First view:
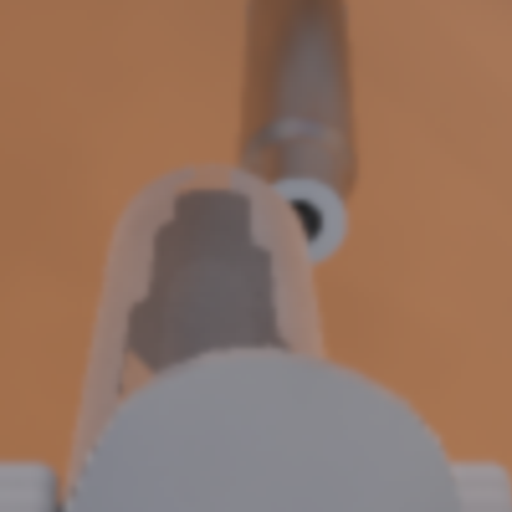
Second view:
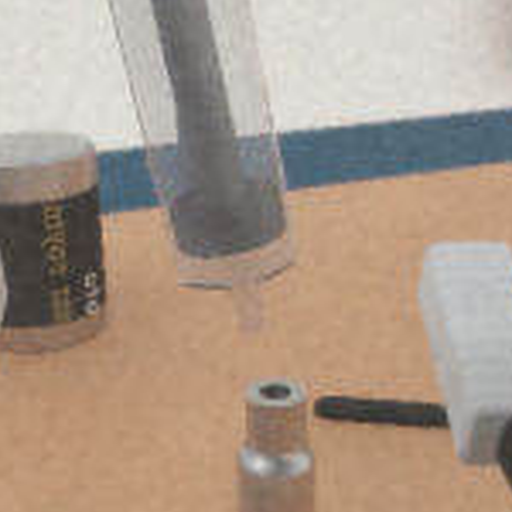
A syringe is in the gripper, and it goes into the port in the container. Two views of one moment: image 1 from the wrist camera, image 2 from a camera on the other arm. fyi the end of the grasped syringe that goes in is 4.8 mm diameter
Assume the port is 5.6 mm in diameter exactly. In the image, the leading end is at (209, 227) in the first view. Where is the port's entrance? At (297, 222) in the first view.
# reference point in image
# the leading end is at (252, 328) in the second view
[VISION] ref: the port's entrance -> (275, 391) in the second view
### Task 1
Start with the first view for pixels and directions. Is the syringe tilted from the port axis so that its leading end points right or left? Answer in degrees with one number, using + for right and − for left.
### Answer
-2
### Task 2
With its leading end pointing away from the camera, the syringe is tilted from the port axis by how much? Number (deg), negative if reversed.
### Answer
11
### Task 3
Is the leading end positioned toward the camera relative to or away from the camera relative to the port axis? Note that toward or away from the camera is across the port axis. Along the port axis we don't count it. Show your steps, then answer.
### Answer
The first view: leading end at (209, 227), port at (297, 222)
The second view: leading end at (252, 328), port at (275, 391)
Let g be the gap along the axis, d the offset away from the first view's camera, and s the offset to the right in the first view
s ≈ -9.2 mm
In the first view it looks 0.4 mm out along the axis: 0.46 g + 0.89 d + 0.05 s = 0.4
In the second view it looks 9.7 mm out along the axis: 0.88 g + 0.19 d + 0.43 s = 9.7
Solving: g = 17.2 mm, d = -7.9 mm
Answer: Toward
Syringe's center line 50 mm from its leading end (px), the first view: (206, 426)
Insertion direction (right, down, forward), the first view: [0.04, -0.60, 0.80]
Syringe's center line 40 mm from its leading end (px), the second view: (195, 76)
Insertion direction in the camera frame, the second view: [0.03, 0.94, 0.35]
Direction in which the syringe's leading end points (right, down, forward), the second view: [0.21, 0.90, 0.38]
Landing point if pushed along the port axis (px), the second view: (254, 425)
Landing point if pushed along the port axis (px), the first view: (215, 153)
